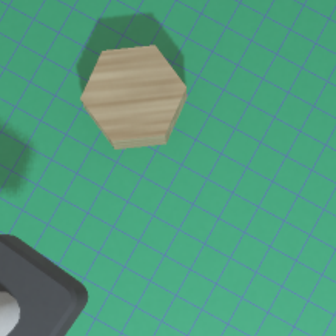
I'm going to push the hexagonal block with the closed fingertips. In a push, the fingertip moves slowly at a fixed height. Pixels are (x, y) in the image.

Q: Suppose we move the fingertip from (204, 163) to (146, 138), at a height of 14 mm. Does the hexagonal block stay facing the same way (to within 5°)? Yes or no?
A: No
